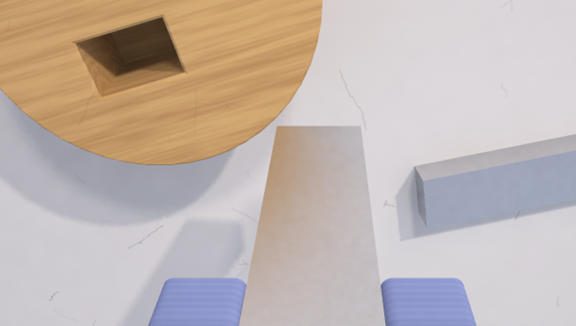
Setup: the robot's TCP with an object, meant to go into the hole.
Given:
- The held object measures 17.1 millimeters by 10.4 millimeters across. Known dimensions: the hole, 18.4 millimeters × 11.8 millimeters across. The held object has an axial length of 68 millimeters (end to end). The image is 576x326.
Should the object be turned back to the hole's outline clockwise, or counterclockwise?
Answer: counterclockwise
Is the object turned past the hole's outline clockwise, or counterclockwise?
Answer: clockwise
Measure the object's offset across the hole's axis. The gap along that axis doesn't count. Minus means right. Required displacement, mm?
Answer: 39.9 mm
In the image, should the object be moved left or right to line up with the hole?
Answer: Left
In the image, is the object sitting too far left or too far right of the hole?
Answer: Right
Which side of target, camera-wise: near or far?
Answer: Far.
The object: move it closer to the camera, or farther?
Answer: Closer
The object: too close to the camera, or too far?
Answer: Too far
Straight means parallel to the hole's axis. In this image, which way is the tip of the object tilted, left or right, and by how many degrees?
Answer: Right, 6 degrees
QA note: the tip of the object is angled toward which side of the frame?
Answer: Right
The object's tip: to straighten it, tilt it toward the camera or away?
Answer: Away, by 3°.
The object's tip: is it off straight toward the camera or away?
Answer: Toward, by 3°.
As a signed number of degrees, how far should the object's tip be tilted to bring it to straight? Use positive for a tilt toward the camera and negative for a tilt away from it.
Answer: -3°
